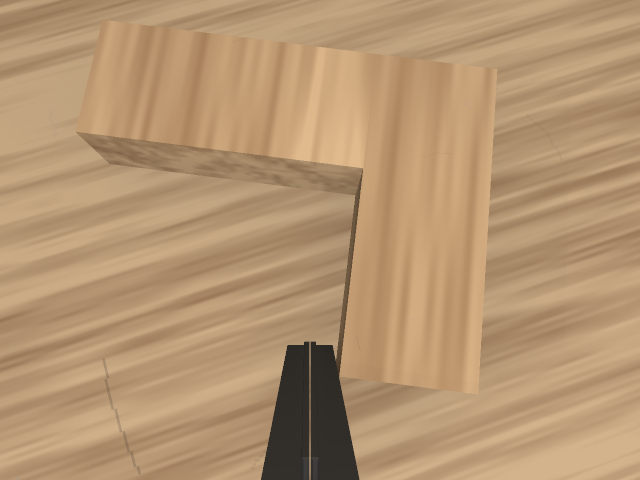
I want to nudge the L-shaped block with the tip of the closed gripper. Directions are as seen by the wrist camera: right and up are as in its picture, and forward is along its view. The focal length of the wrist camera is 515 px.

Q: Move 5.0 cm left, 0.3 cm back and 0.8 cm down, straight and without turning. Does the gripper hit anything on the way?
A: No.

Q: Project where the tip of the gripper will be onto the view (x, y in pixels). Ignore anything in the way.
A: (88, 399)

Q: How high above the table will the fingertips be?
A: 1.1 cm

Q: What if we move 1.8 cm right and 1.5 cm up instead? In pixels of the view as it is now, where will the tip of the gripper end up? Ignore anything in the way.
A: (387, 298)
